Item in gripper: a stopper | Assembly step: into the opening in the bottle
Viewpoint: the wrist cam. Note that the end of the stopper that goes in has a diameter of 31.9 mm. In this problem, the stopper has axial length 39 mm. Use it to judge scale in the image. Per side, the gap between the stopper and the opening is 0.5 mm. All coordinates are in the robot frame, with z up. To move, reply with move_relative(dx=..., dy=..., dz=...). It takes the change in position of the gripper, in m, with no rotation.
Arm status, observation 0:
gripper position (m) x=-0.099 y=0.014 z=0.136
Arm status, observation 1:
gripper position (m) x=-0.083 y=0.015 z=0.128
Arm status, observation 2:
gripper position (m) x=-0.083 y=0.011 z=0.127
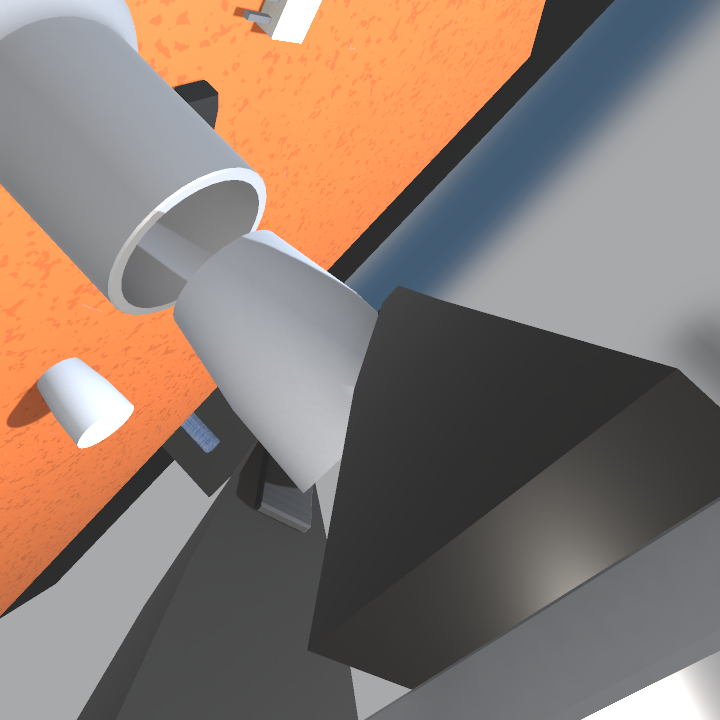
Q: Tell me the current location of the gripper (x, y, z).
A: x=-0.083 y=0.011 z=0.127
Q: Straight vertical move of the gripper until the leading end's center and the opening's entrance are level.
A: move_relative(dx=0.000, dy=0.000, dz=-0.009)
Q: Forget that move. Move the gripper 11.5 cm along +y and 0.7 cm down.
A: move_relative(dx=0.000, dy=0.115, dz=-0.007)
